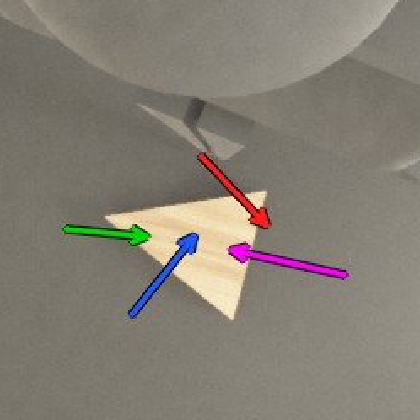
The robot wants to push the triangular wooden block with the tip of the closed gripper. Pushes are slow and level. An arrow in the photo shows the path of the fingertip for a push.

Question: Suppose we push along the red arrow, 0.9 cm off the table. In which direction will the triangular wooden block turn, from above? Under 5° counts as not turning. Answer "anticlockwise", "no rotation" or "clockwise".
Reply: clockwise
